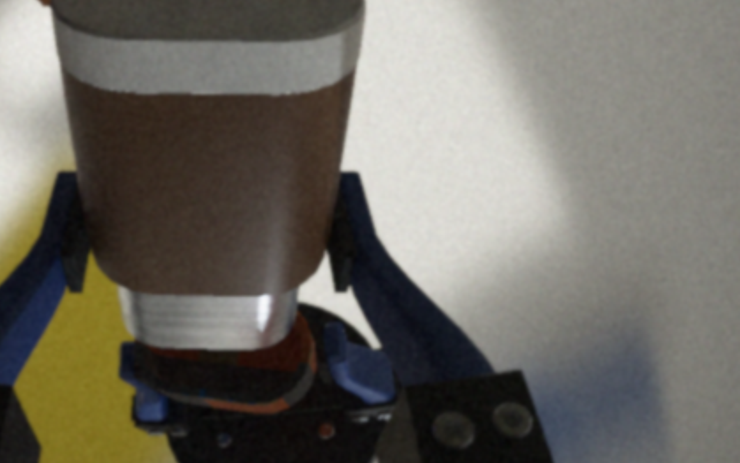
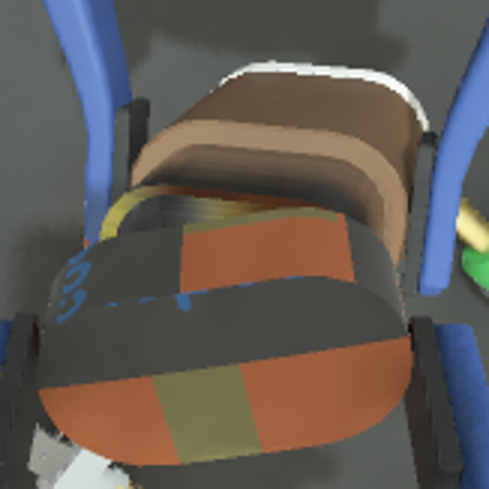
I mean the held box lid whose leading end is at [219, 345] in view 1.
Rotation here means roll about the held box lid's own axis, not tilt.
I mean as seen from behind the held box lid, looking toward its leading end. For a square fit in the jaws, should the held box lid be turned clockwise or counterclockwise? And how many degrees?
clockwise, 12 degrees
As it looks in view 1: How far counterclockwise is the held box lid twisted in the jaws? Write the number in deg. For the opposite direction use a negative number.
-12
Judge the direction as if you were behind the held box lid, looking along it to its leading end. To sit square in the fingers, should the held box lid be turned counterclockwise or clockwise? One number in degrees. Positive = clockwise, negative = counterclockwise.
12
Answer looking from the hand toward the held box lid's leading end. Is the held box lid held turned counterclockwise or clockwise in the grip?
counterclockwise
